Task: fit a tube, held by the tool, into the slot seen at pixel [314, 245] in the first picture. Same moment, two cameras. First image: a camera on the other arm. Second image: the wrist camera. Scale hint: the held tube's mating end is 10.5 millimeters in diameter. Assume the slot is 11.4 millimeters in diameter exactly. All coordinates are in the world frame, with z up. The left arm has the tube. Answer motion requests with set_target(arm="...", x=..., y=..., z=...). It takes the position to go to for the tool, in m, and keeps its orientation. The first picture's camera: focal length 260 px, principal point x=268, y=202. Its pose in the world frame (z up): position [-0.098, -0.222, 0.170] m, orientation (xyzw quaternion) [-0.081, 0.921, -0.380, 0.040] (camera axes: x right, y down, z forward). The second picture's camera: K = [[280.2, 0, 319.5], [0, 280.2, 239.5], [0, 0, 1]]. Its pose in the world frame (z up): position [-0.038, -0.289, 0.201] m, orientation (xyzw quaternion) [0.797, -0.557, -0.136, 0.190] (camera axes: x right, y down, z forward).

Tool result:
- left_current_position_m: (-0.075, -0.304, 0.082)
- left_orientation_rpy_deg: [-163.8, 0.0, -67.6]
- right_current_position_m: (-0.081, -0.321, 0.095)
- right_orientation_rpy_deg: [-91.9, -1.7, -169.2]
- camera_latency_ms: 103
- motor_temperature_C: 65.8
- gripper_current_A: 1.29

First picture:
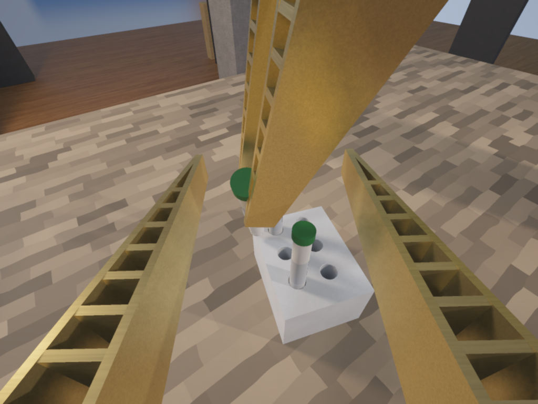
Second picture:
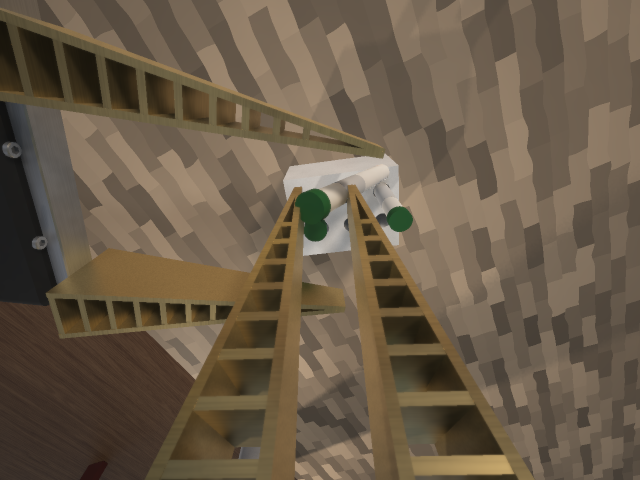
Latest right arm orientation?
[-91.9, -1.7, -169.2]
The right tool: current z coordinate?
0.095
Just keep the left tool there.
set_target(arm="left", x=-0.075, y=-0.304, z=0.082)
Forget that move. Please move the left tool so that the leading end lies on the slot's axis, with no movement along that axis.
set_target(arm="left", x=-0.118, y=-0.302, z=0.082)
